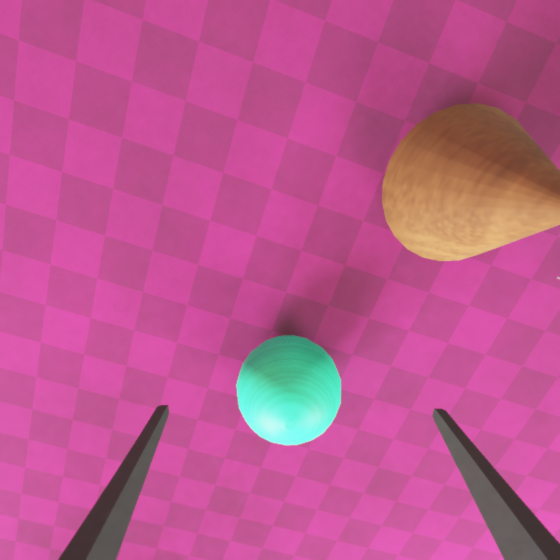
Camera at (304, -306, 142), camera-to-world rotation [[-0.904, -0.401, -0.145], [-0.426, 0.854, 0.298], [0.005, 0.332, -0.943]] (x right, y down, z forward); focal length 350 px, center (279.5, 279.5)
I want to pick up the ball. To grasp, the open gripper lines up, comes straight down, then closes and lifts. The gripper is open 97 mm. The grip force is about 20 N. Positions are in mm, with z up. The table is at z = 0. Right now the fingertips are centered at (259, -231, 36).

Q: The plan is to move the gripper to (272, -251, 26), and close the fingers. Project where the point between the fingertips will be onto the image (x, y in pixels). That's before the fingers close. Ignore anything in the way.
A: (293, 337)

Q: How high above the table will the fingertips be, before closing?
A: 26 mm

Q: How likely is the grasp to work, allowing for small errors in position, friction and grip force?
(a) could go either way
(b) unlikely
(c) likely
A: b
